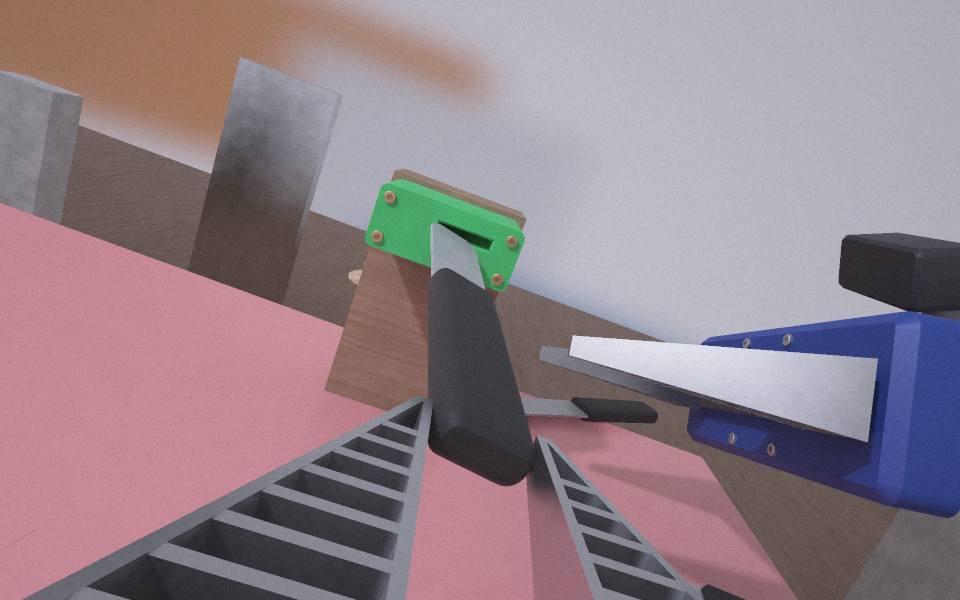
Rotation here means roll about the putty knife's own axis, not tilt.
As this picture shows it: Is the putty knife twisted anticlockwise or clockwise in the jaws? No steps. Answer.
clockwise
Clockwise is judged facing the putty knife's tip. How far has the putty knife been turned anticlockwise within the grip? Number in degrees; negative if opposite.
+14
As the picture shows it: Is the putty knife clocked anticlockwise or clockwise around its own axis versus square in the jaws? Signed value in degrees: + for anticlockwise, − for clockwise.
-14
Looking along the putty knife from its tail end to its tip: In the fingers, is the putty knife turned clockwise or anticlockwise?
clockwise
